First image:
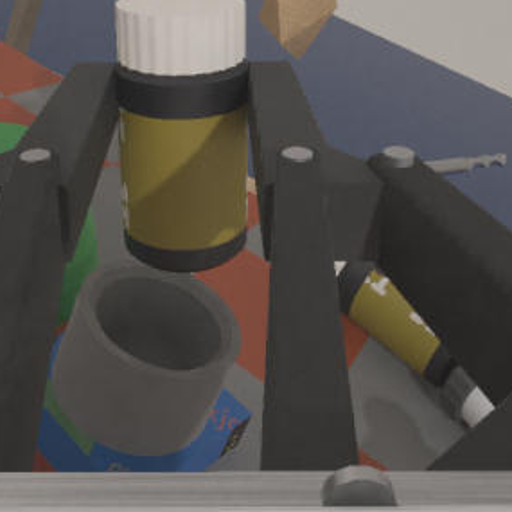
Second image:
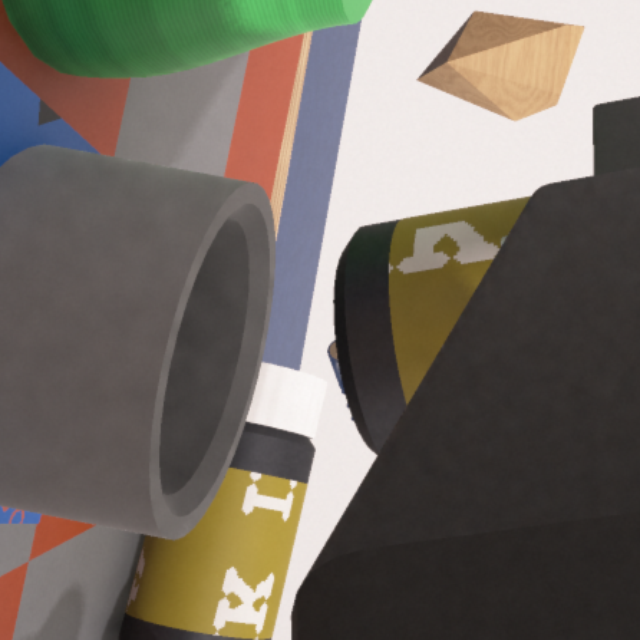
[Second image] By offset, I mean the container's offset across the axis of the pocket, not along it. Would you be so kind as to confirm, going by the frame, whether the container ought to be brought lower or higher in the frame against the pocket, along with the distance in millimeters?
Lower, 4.2 mm
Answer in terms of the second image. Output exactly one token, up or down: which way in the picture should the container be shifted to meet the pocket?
down
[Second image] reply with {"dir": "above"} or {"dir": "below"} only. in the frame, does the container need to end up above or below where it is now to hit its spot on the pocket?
{"dir": "below"}
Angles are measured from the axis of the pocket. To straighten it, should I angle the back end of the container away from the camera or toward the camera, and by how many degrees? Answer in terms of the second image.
Away from the camera, 9 degrees
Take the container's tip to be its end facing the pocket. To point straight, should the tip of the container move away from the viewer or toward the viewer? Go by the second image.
toward
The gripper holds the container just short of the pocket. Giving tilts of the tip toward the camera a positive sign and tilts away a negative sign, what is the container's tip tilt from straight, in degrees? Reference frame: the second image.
-9°
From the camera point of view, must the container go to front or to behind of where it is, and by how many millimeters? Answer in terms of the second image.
To front, 6.7 mm
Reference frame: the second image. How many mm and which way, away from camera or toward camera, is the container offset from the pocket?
6.7 mm away from the camera.
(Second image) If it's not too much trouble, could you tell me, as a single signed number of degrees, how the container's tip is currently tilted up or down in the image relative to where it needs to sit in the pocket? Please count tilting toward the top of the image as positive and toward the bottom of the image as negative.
-19°
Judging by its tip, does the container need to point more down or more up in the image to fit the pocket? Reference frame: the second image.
up
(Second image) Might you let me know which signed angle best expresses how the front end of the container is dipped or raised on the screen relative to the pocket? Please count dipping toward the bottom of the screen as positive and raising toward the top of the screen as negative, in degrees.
+19°
